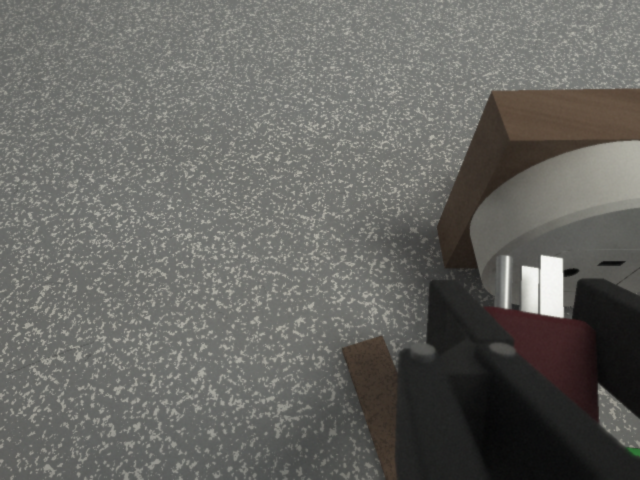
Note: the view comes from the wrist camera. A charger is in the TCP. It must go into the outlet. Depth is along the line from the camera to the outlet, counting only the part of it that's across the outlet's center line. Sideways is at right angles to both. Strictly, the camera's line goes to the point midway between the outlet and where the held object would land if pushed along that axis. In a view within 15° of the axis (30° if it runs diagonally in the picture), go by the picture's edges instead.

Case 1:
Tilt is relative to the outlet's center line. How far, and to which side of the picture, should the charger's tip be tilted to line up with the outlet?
16.6° to the left

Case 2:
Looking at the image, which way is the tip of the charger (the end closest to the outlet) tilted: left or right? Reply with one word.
right

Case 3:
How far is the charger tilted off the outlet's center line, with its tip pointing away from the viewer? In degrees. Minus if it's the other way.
-7.0

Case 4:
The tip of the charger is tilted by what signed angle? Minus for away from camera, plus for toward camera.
+7.0°

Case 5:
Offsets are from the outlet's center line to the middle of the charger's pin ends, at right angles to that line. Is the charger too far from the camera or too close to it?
Too close to the camera, by 27.5 mm.

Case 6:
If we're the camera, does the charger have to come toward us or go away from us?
away from us

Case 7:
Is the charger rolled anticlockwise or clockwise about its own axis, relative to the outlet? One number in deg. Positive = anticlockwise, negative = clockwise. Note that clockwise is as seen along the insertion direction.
0.0

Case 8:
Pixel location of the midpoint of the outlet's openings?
(585, 272)

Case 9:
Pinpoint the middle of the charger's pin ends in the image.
(523, 259)

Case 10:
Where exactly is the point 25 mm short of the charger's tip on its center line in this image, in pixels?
(522, 338)

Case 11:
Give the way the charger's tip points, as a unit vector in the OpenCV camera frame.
[0.17, -0.94, 0.30]

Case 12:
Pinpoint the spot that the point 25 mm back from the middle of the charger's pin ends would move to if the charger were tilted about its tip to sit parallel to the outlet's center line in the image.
(547, 335)

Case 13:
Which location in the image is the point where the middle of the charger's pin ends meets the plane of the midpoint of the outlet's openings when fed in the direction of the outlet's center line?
(521, 252)
